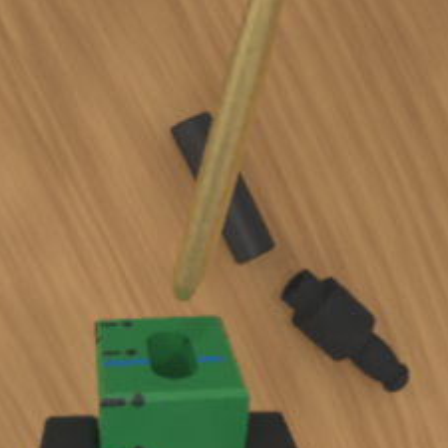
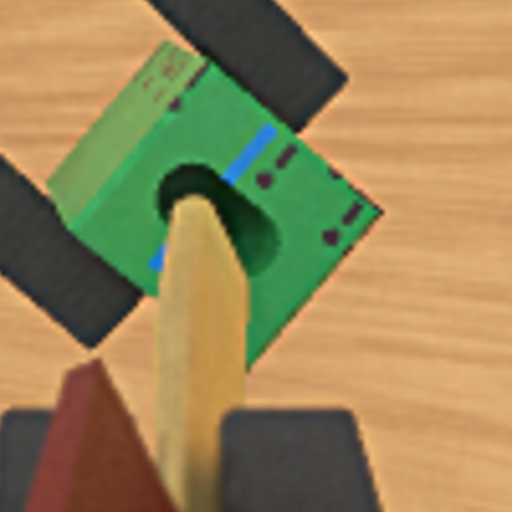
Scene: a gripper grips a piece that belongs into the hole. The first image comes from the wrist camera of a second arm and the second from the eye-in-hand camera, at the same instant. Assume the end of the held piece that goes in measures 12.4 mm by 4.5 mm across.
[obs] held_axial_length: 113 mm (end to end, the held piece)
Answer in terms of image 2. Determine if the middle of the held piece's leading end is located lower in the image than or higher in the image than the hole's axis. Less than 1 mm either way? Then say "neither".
neither
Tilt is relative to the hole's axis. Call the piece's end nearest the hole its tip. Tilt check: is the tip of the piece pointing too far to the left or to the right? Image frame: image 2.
right
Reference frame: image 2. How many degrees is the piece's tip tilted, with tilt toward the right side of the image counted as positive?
10°
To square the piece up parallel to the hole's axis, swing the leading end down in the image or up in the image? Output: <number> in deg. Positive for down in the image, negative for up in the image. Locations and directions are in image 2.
7
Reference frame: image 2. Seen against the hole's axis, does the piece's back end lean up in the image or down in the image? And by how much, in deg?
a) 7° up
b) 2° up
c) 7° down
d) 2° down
c
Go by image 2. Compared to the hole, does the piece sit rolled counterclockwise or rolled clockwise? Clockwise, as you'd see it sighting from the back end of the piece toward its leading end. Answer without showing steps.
Clockwise
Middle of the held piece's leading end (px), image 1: (186, 291)
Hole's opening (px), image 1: (171, 353)
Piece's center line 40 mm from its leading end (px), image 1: (252, 51)
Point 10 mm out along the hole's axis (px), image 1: (172, 302)
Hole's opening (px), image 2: (218, 220)
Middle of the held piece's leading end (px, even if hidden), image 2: (210, 240)
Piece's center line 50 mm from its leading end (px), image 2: (194, 422)
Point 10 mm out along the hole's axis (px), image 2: (233, 236)
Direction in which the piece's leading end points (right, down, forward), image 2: [0.10, -0.41, 0.91]
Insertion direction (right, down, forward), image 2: [-0.09, -0.30, 0.95]
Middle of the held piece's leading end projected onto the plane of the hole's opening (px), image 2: (191, 219)
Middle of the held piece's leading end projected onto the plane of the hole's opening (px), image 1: (183, 360)
